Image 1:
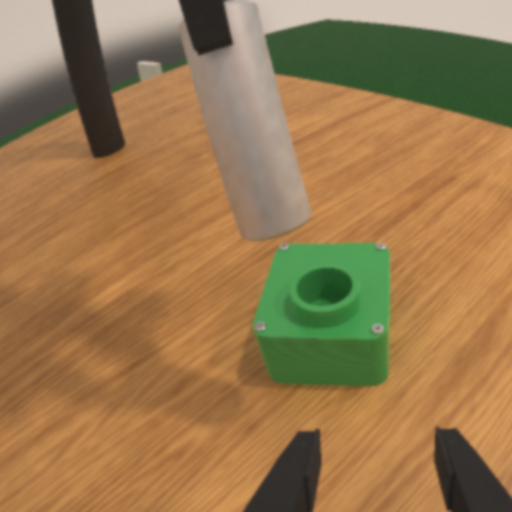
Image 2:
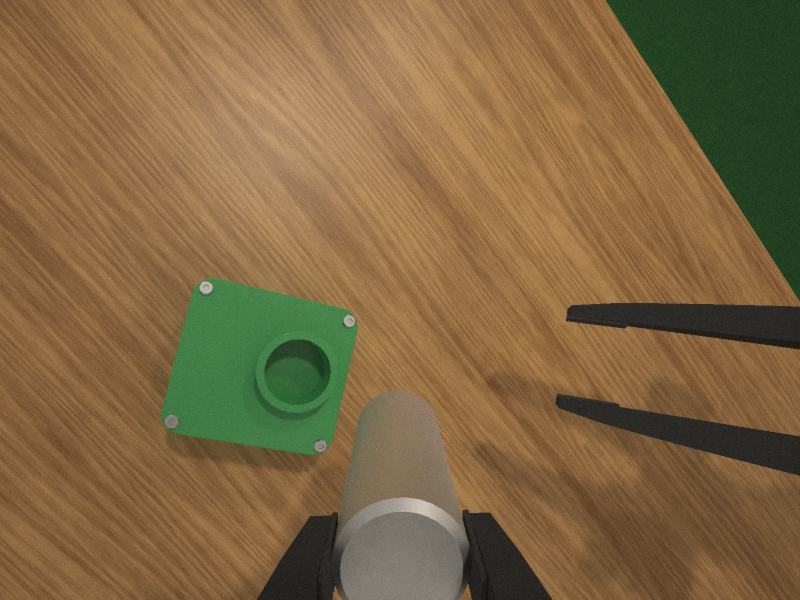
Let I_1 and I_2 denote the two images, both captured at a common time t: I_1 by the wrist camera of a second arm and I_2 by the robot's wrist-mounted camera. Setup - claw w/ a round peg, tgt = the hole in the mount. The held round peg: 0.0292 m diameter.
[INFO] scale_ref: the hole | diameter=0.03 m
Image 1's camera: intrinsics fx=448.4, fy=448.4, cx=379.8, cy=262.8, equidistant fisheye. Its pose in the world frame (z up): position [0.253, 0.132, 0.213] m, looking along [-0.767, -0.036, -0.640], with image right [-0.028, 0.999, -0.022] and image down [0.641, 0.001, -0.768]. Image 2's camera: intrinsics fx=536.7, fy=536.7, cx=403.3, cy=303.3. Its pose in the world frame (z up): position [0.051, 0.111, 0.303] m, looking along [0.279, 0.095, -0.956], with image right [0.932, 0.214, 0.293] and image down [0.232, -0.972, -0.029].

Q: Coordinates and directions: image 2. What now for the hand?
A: Tilt the round peg's rear end 16° right and 8° toward the top of the picture, pivoting on its tip. Move the round peg 29.4 mm left and 15.5 mm toward the top of the picture. Then guide it straight in.
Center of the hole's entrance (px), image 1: (324, 285)
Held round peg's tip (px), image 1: (277, 227)
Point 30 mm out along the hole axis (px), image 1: (318, 240)
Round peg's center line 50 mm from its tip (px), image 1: (240, 103)
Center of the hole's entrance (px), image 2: (298, 372)
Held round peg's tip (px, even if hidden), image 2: (397, 428)
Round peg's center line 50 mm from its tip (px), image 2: (399, 490)
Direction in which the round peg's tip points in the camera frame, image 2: [-0.02, -0.11, 0.99]
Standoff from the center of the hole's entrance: 60.5 mm
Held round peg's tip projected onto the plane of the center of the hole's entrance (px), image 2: (361, 403)
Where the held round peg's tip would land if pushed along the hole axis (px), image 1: (298, 331)
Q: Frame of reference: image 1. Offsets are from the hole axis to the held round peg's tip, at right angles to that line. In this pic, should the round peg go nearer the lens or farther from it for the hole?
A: Farther
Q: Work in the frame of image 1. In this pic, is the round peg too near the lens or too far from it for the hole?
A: Too near
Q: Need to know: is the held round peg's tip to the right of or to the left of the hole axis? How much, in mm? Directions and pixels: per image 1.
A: Left, 16.7 mm
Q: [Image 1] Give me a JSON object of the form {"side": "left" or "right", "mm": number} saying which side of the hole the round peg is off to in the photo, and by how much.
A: {"side": "left", "mm": 16.7}
